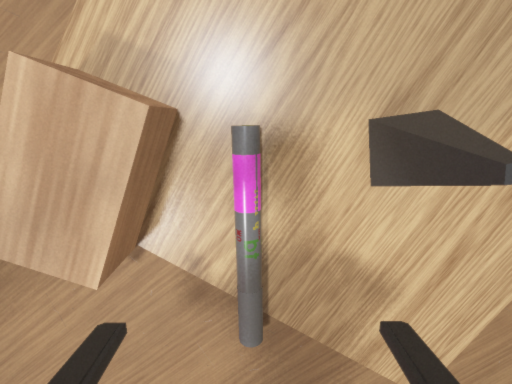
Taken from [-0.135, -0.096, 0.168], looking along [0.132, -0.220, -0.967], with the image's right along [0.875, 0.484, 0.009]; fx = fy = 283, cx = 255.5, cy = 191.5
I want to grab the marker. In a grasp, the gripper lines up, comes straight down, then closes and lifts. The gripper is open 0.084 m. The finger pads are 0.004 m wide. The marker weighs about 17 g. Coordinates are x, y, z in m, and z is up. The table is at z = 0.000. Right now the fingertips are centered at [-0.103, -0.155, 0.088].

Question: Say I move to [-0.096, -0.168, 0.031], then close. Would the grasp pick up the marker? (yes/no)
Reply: no

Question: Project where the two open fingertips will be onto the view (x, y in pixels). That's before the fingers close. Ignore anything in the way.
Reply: [174, 274] and [329, 274]

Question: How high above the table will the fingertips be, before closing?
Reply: 0.031 m
